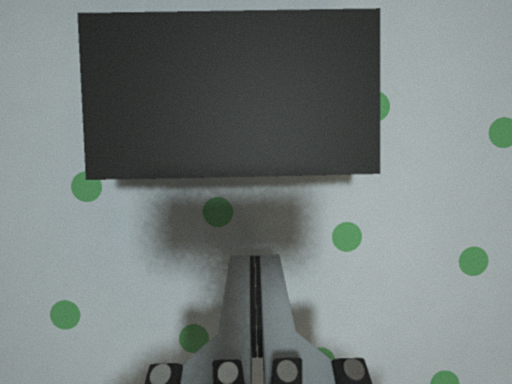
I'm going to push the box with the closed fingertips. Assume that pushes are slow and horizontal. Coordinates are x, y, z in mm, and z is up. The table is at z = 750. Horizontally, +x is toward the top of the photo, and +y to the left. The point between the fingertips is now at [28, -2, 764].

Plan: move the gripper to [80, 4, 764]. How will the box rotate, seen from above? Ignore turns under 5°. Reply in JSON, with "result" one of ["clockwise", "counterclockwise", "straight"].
{"result": "straight"}
